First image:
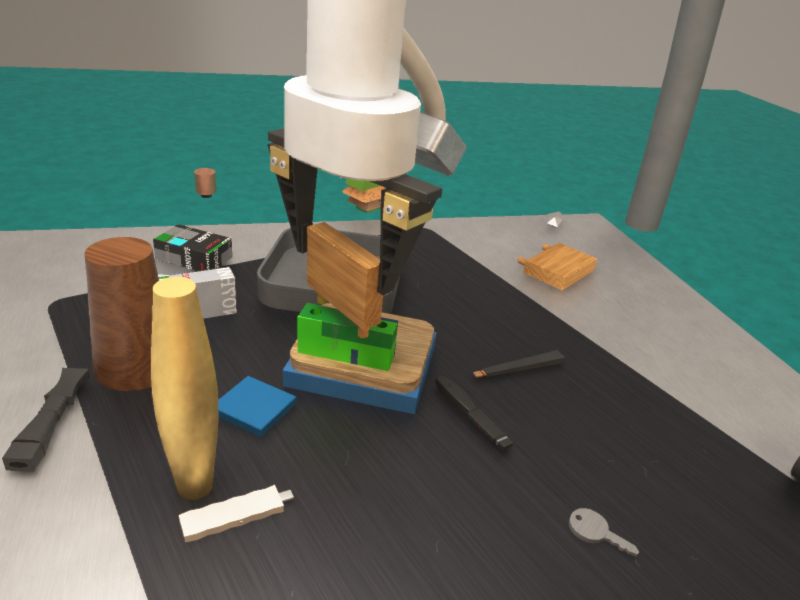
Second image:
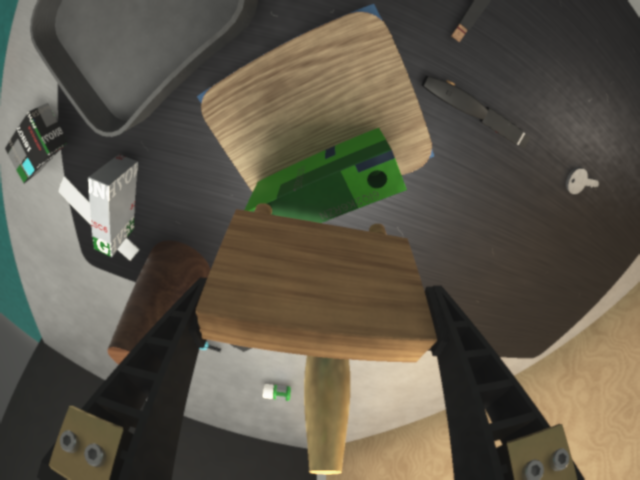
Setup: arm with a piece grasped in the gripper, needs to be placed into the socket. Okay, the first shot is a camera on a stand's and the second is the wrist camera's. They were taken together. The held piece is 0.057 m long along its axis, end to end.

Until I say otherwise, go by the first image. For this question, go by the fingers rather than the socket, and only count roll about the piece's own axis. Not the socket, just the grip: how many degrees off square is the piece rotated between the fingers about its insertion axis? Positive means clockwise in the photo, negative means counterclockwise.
10°

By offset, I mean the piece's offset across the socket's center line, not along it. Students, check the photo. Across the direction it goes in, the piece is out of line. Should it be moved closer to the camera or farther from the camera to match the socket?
Farther

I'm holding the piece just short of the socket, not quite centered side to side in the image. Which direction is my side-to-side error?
Leftward.

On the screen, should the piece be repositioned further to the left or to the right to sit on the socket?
It should be repositioned further to the right.

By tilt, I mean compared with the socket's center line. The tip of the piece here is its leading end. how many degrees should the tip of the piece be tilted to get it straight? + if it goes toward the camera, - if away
+2°

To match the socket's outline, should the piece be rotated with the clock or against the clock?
against

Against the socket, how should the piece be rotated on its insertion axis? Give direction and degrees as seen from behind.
Anticlockwise 38°
